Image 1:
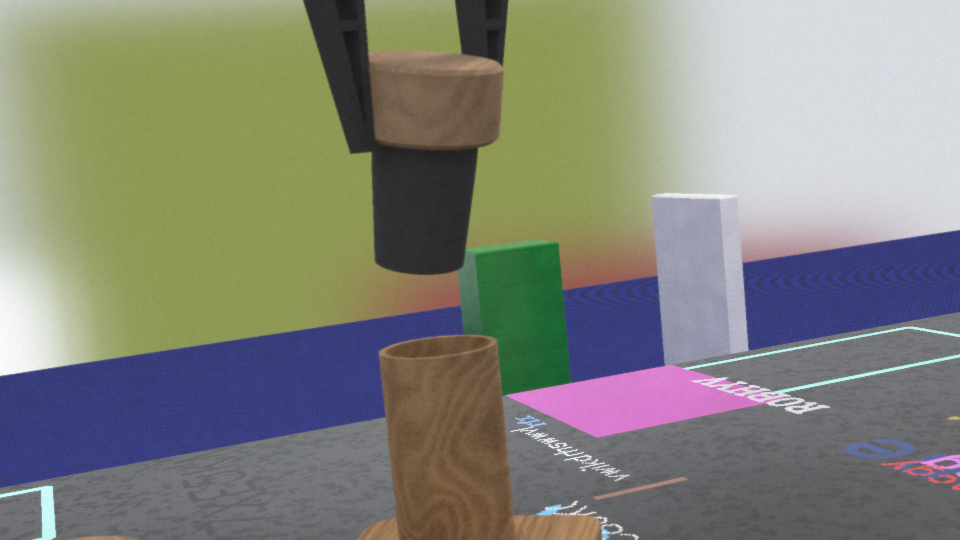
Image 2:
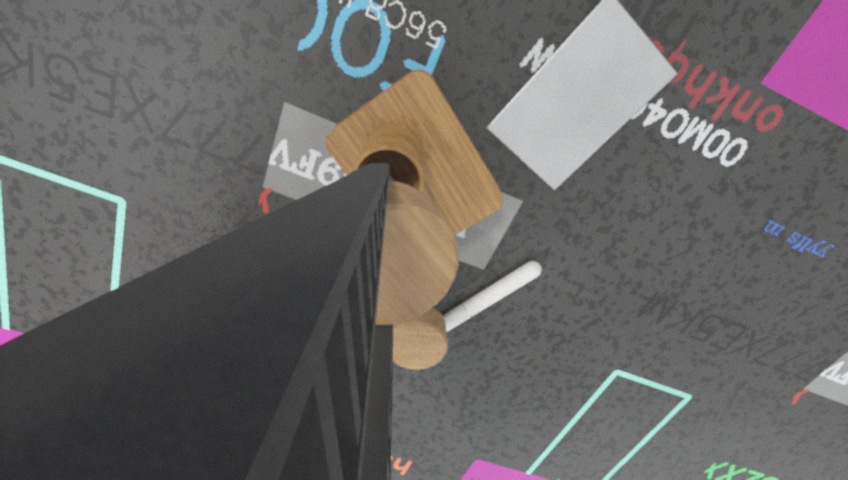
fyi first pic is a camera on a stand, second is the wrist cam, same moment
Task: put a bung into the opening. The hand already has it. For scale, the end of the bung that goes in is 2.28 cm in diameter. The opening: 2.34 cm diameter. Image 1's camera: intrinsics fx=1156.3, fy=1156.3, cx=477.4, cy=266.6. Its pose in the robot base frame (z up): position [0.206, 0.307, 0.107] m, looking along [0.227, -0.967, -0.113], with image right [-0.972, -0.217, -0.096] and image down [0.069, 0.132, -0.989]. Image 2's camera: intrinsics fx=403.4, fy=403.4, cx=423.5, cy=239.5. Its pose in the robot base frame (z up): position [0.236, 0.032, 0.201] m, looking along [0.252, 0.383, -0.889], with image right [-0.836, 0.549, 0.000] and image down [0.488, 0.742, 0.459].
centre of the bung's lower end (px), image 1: [419, 261]
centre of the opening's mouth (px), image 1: [437, 346]
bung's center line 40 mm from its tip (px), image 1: [428, 81]
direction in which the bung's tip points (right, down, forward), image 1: [-0.06, 0.95, 0.29]
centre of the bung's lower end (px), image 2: [368, 197]
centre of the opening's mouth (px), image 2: [387, 181]
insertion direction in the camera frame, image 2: [0.00, -0.46, 0.89]
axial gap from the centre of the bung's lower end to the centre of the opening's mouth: 18.8 mm
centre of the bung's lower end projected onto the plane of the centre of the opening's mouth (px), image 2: [374, 178]
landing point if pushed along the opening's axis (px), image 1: [427, 344]
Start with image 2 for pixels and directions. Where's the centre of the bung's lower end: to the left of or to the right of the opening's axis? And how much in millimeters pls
left, 4.8 mm
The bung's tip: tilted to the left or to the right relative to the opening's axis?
left
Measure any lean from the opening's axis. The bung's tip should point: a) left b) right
b
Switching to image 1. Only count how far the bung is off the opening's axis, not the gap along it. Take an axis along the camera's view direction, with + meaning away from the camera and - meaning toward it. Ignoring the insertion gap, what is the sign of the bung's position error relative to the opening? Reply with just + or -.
+
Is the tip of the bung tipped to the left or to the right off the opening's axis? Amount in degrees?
left, 8°
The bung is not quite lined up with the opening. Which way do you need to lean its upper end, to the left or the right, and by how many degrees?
To the left, 8°
